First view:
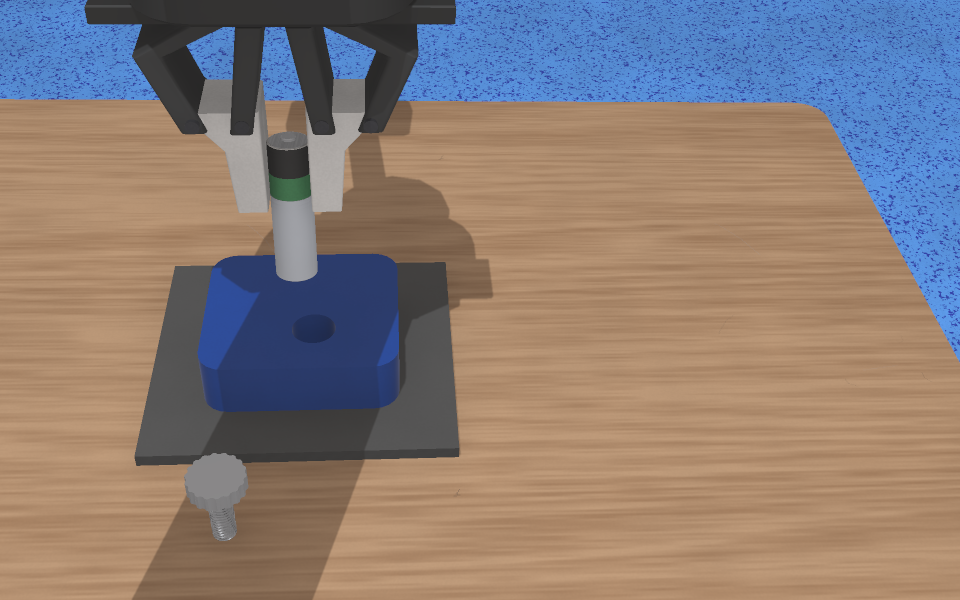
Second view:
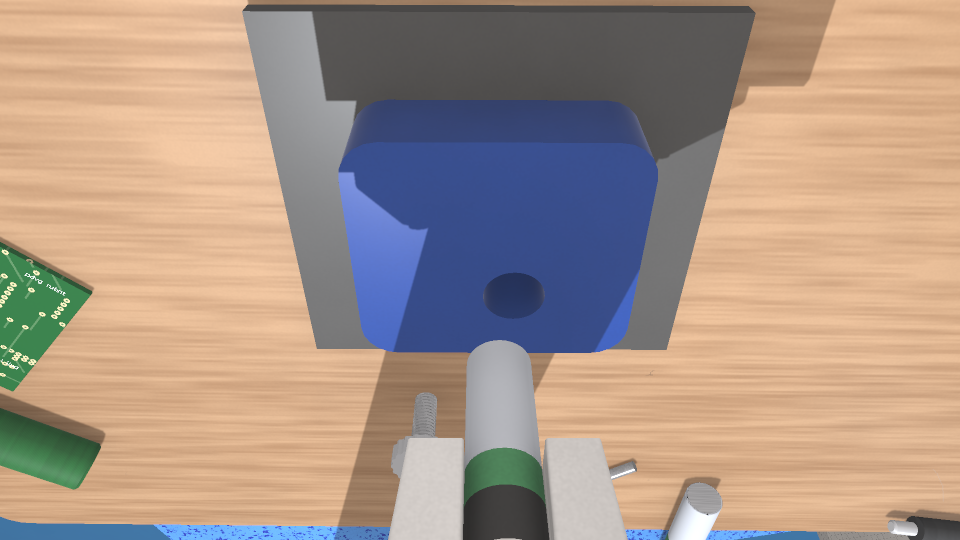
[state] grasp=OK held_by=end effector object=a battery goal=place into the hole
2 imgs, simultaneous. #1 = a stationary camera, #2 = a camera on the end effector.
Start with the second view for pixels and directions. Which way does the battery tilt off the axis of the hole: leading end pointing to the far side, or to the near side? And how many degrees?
Far side, 8°
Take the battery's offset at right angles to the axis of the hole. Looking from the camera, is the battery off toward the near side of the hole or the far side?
Near side
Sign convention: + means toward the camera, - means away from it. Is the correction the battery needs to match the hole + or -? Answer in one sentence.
The correction is -.
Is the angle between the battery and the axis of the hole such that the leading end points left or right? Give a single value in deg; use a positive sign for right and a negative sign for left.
-1
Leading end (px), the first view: (297, 271)
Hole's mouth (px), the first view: (313, 328)
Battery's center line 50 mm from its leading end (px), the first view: (288, 139)
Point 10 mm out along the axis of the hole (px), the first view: (312, 307)
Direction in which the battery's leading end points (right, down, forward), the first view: [-0.03, 0.84, 0.53]
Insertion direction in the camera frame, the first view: [-0.04, 0.77, 0.64]
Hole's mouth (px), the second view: (513, 296)
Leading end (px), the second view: (498, 364)
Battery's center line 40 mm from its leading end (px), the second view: (504, 515)
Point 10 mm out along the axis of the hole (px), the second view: (515, 323)
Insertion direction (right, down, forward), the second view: [0.00, -0.64, 0.77]
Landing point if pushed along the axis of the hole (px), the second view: (496, 290)
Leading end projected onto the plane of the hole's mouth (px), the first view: (301, 325)
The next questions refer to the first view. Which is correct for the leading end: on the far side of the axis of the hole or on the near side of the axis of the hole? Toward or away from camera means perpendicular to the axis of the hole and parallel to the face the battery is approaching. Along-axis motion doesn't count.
Far side
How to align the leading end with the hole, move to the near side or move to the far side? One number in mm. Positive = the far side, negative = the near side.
-2
